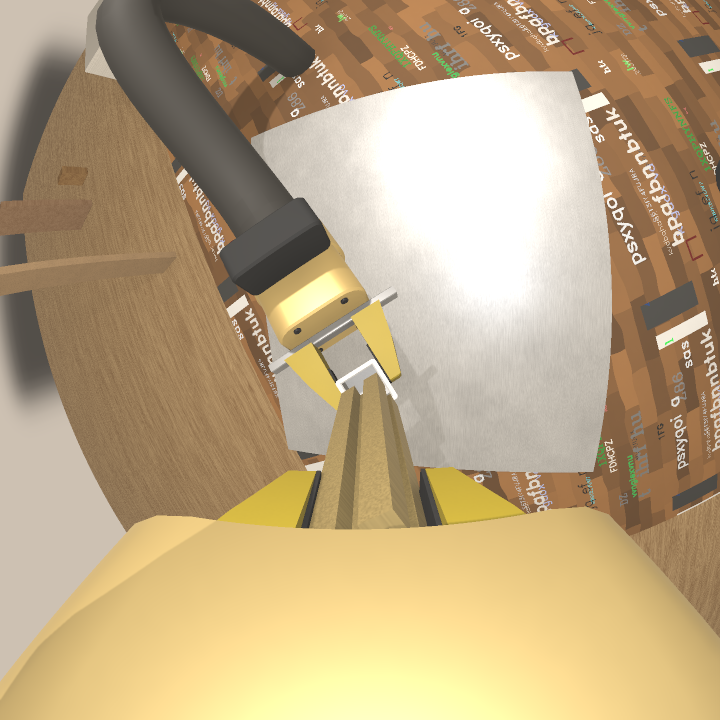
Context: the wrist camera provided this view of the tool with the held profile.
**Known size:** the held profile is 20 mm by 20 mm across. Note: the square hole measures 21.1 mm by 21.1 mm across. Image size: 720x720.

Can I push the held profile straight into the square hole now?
No. Tilt the held profile's rear end 11.0 degrees up in the image, pivoting on its leading end. Move the held profile 2.4 mm left and 1.8 mm up in the image. Then slide it straight in.
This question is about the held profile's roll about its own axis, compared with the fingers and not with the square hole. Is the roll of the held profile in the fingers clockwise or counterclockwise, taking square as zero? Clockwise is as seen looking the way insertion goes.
counterclockwise
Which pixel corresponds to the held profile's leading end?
(369, 399)
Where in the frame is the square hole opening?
(366, 389)
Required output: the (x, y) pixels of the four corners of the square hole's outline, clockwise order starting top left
(341, 384), (372, 364), (391, 395), (360, 414)
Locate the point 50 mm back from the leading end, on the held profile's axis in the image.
(370, 444)
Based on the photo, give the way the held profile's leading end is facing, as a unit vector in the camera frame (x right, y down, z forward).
[0.02, -0.18, 0.98]
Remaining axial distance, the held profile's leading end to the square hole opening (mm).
Hard to tell when looking along the axis: roughly 18 to 39 mm. A side view would settle it.
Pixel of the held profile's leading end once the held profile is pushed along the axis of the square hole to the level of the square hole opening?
(370, 392)
